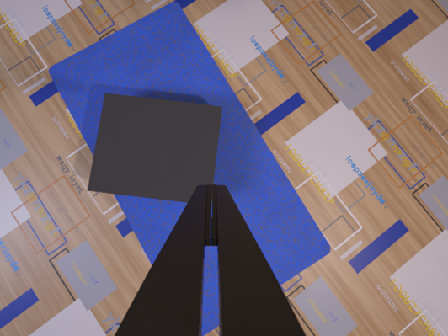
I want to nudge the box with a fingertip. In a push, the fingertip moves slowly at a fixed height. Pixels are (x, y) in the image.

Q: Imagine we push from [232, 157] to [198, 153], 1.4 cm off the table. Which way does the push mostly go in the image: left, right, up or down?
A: left

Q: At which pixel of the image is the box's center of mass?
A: [160, 149]

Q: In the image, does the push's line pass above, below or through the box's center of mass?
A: Through it

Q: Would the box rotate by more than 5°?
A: No.
